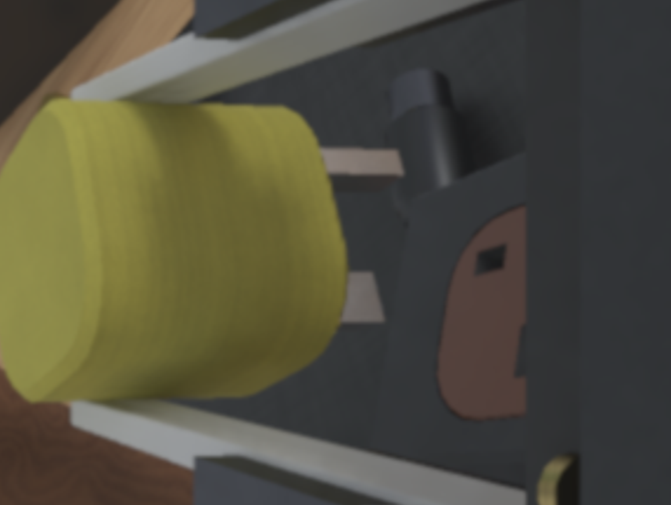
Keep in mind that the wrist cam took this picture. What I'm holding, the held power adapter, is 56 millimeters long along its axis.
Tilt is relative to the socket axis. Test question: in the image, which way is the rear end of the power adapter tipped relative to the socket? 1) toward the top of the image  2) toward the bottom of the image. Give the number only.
2
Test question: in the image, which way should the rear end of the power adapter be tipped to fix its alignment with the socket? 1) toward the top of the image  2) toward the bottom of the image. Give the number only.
1
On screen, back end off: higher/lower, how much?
Lower, 17°
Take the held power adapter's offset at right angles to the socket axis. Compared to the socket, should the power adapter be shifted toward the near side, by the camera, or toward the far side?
Toward the near side, 12 mm.
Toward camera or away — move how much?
12 mm toward the camera.
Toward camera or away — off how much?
12 mm away from the camera.
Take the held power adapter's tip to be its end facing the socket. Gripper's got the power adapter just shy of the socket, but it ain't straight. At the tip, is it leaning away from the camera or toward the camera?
Away
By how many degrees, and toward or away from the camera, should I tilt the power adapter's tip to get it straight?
8 degrees, toward the camera.
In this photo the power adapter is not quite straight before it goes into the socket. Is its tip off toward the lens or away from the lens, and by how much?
Away from the lens, 8°
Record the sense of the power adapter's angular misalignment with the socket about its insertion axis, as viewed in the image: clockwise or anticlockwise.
anticlockwise
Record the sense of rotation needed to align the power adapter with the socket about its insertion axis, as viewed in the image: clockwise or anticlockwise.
clockwise
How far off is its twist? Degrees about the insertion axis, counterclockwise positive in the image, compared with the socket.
+10
